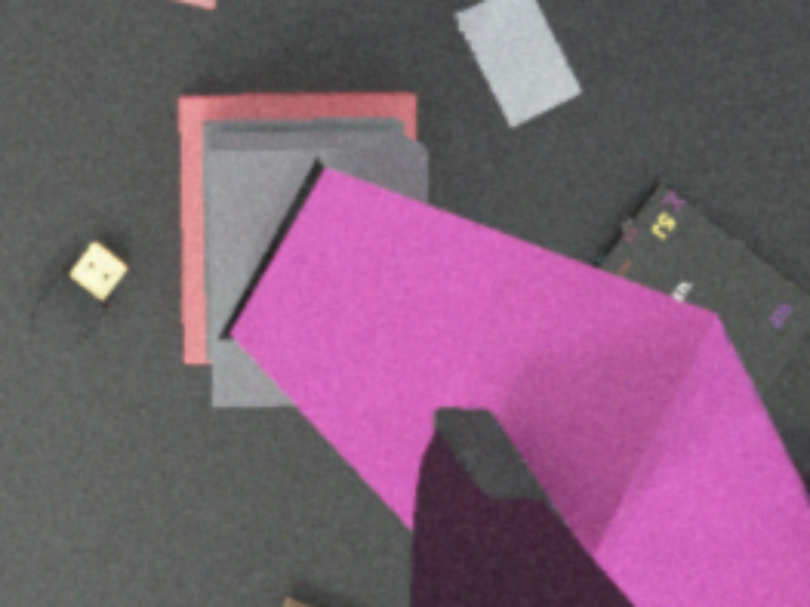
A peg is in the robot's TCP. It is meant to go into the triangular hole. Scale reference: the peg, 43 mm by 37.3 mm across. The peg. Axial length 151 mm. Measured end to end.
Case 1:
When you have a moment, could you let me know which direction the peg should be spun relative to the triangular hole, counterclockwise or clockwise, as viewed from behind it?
Counterclockwise

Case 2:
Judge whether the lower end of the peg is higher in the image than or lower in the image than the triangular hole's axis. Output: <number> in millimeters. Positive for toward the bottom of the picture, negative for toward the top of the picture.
-1.0

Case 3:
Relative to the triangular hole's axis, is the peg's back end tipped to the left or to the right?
right
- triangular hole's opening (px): (320, 276)
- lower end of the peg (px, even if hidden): (322, 276)
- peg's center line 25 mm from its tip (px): (357, 299)
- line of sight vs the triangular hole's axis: 13°

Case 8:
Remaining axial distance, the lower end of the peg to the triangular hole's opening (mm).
Unclear when looking along the axis: about 0 to 22 mm. A look from the side would help.
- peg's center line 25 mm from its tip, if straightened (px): (332, 301)
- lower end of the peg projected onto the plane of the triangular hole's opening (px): (320, 272)
